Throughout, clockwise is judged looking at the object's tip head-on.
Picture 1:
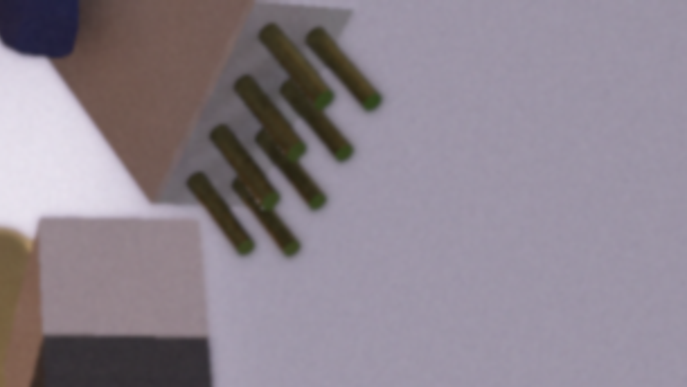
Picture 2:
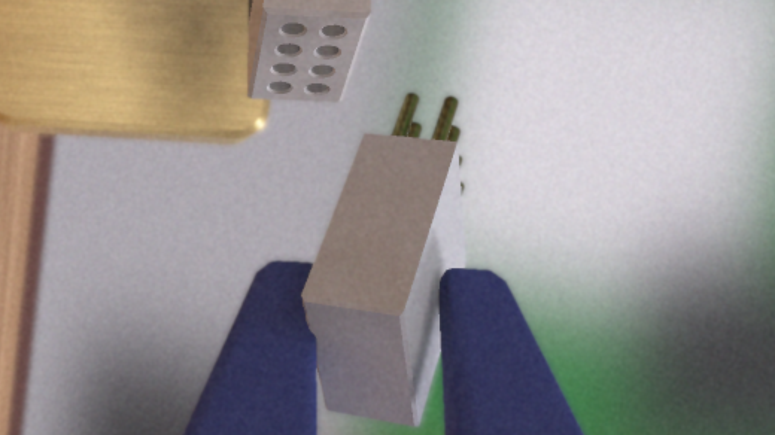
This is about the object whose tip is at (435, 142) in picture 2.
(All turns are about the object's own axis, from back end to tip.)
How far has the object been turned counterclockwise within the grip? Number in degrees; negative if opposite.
-15.3
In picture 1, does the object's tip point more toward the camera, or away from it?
toward
